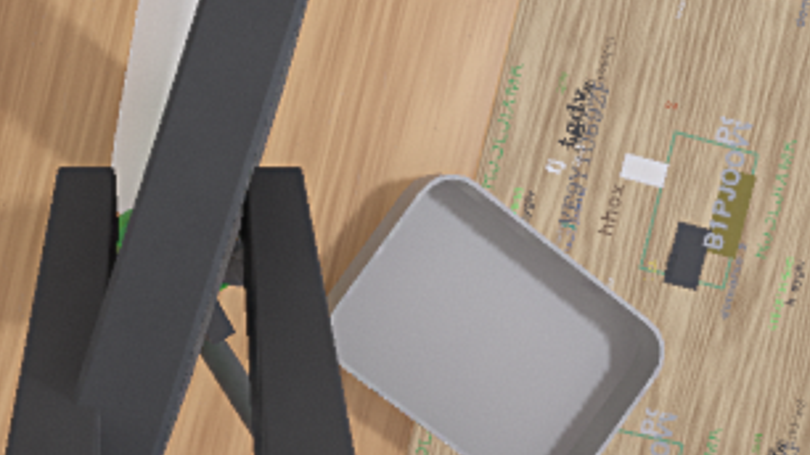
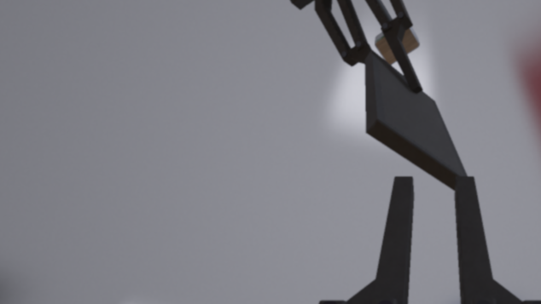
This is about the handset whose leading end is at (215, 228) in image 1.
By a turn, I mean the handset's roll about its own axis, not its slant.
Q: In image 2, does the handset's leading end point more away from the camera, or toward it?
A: toward
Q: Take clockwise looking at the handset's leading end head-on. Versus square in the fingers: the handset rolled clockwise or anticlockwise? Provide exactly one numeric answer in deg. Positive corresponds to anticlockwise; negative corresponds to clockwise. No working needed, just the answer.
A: 17.7
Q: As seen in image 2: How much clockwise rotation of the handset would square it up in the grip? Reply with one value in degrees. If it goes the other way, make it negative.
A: 17.7
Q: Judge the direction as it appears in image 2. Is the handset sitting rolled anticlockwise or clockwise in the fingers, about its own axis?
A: anticlockwise
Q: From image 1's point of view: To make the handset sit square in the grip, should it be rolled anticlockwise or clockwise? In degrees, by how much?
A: anticlockwise, 17.7°
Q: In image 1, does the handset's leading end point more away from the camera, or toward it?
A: away
